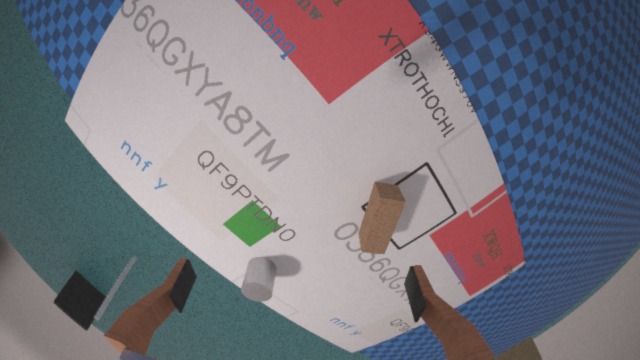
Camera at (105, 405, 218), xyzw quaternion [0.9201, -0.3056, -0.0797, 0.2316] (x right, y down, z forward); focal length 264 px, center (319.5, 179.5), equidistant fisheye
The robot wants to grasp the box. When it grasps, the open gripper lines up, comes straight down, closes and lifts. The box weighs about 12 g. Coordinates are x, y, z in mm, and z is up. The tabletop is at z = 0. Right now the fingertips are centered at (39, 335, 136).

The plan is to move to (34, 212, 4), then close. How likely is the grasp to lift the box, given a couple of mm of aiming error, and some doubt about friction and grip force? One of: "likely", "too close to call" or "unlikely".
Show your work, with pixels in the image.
Open fingertips: (325, 244) and (418, 243)
Their height above the table: 4 mm
Way in: clear.
Between the pads: nothing. They close 3 mm to the side of it.
Answer: unlikely
